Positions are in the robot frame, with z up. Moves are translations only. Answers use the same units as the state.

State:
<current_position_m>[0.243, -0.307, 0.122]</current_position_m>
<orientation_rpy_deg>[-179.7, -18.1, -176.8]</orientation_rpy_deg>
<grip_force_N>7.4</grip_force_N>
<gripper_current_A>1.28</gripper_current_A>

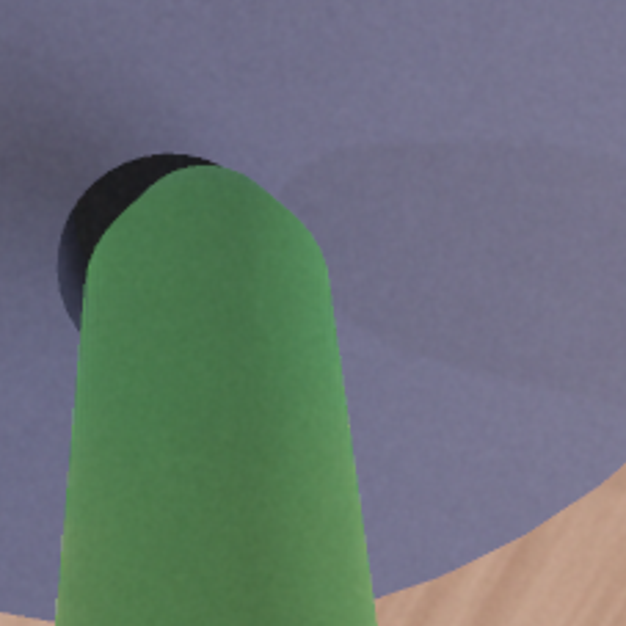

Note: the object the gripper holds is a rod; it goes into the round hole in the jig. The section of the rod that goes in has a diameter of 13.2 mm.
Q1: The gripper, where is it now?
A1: [0.243, -0.307, 0.122]

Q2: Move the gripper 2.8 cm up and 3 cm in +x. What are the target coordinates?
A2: [0.273, -0.307, 0.150]
